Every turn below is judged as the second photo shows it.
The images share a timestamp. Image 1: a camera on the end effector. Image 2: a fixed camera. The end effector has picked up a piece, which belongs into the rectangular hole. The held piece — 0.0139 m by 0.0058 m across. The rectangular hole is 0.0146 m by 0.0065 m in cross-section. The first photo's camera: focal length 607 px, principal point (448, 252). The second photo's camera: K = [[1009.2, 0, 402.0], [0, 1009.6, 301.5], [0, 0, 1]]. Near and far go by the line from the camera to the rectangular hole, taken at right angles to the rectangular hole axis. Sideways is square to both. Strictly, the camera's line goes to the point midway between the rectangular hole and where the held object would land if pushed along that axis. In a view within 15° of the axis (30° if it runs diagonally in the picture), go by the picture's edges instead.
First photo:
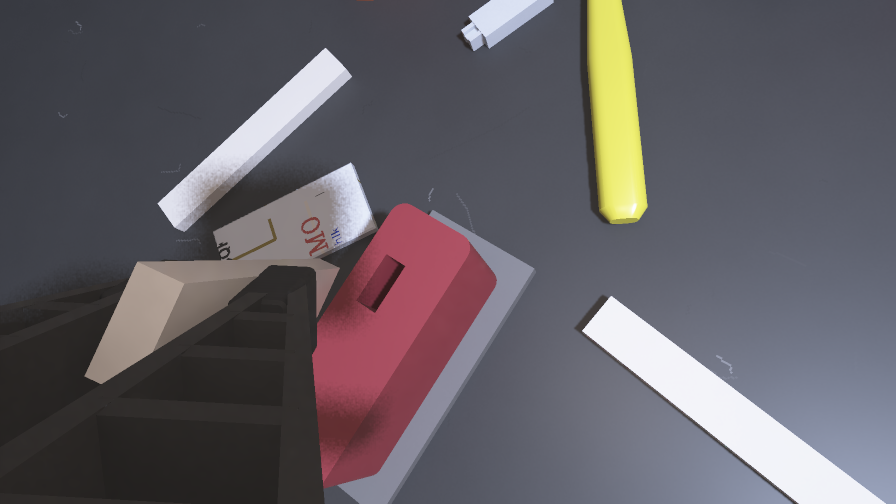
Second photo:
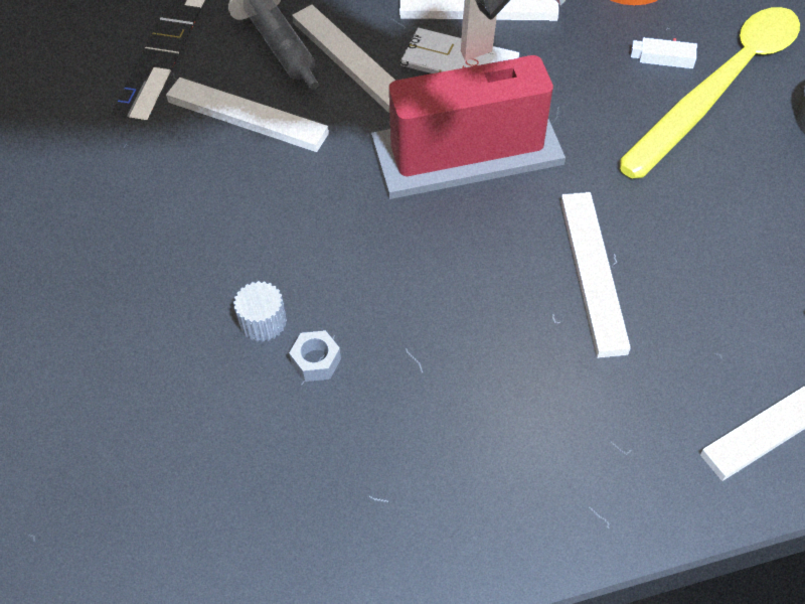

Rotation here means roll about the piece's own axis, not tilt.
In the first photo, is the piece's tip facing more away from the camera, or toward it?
Away

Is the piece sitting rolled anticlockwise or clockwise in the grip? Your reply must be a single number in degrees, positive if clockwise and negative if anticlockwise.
22
